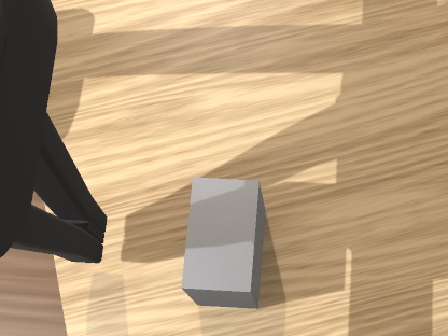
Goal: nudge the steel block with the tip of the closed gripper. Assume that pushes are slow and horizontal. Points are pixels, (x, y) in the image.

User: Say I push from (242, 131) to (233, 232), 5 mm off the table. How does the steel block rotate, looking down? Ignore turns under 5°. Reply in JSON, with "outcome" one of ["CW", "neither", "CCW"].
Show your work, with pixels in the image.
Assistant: In the image, it goes mostly down.
The center of mass is at (227, 246). Projected to the push's height, it's at (230, 254).
The push's line passes through the center of mass.
Pushing down, through the center of mass, slides it with almost no turn.
Answer: {"outcome": "neither"}
